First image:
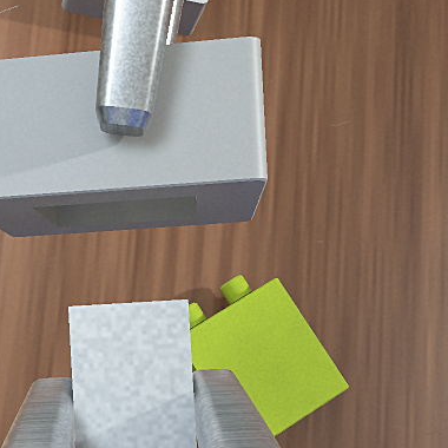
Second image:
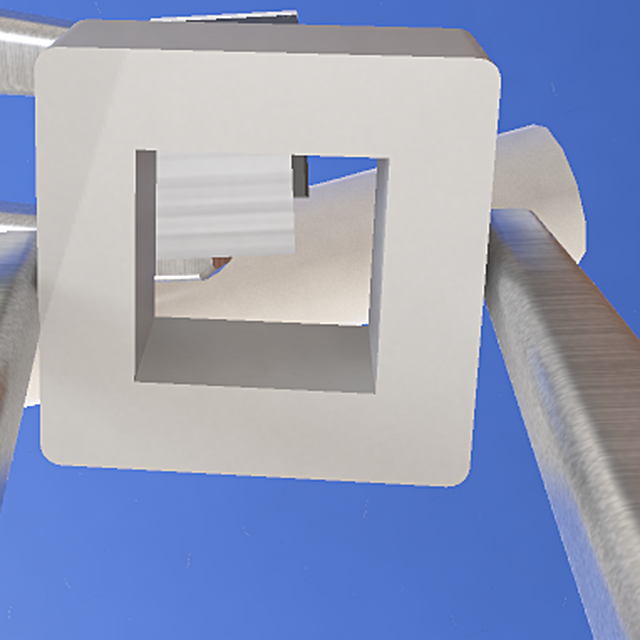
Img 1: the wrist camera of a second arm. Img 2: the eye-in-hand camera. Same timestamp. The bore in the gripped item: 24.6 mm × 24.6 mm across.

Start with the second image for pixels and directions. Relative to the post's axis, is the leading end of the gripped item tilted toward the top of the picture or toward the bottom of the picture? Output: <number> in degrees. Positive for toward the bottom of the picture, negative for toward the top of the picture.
-0.5
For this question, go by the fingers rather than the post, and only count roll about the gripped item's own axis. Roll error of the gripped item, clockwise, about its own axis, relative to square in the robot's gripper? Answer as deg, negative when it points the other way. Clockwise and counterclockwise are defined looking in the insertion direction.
4.2
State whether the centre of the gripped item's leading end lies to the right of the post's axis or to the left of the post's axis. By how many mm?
right, 5.0 mm
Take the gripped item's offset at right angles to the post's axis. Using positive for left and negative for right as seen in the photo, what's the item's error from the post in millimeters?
-5.0 mm
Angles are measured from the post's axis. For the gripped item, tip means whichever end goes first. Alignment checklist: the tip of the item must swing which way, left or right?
left
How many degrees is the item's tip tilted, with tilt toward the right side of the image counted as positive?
2.8°
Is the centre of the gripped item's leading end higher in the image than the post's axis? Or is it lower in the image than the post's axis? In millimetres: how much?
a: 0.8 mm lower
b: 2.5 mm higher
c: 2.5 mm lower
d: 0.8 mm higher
d
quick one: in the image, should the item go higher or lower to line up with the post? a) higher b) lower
b
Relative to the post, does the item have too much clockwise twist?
Yes.
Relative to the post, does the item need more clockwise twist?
No.
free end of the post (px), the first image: (128, 308)
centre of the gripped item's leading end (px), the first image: (120, 213)
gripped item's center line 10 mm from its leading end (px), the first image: (117, 151)
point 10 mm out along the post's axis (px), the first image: (124, 244)
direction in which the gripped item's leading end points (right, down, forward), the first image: [0.05, 1.00, 0.00]
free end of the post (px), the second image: (221, 189)
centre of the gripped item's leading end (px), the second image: (264, 219)
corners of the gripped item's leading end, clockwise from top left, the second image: (68, 18), (478, 28), (449, 409), (71, 390)
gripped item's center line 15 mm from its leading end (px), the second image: (259, 259)
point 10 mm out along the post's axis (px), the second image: (220, 211)
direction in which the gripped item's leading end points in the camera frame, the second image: [0.10, -0.28, 0.95]
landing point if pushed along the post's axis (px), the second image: (261, 184)
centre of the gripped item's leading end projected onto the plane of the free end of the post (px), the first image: (125, 311)
